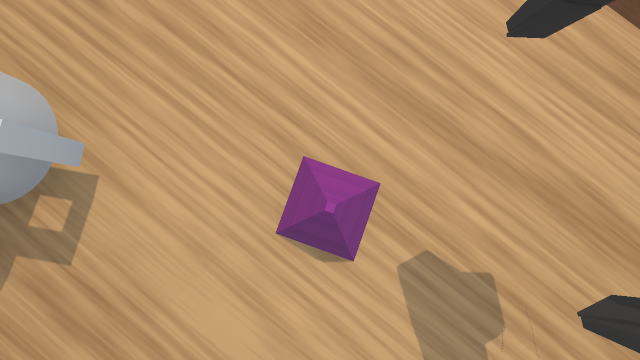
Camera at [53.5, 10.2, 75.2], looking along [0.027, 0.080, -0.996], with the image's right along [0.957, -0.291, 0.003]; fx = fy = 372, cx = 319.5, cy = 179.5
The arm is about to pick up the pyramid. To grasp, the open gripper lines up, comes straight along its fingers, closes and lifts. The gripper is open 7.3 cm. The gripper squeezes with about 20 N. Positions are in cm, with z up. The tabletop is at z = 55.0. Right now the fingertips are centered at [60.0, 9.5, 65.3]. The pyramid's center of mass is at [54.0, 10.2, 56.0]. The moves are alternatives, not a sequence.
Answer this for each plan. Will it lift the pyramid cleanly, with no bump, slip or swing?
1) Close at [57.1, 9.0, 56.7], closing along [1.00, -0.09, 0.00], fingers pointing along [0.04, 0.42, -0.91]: No
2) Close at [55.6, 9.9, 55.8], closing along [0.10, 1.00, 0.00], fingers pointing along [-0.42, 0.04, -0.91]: No
